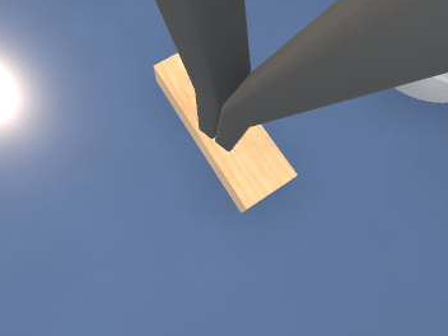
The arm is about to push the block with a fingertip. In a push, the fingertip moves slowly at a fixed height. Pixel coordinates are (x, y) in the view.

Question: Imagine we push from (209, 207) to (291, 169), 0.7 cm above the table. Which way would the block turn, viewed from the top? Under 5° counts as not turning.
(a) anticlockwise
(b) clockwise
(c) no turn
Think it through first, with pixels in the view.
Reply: In the view, it goes mostly right.
The center of mass is at (219, 123).
The push's line passes below the center of mass.
Pushing right, below the center of mass, turns it counterclockwise.
Answer: a
